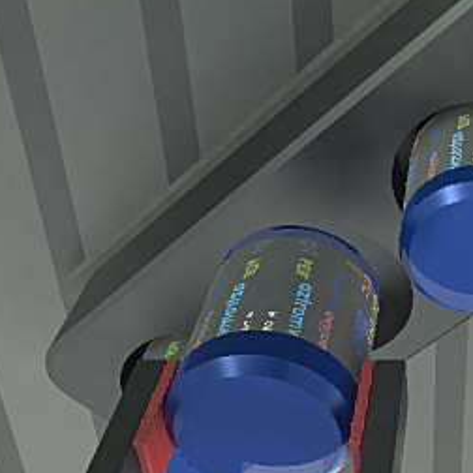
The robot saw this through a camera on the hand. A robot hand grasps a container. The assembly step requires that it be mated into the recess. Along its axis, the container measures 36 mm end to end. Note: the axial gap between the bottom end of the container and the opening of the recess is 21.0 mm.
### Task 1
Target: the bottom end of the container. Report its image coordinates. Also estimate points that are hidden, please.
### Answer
(301, 284)
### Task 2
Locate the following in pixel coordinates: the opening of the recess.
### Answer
(329, 295)
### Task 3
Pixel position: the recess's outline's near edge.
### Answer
(347, 229)
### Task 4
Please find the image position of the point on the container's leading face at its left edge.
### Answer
(233, 269)
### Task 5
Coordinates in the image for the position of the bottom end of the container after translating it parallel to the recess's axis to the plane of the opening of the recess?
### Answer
(319, 217)
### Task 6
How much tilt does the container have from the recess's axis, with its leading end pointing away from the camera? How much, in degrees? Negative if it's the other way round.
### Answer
0.8
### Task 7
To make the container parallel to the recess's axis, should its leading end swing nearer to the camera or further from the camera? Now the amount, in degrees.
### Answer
0.8° nearer
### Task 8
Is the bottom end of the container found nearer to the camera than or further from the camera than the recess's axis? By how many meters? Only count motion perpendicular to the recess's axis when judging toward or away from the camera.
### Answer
0.019 m nearer
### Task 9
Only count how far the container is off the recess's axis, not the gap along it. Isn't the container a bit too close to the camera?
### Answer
Yes
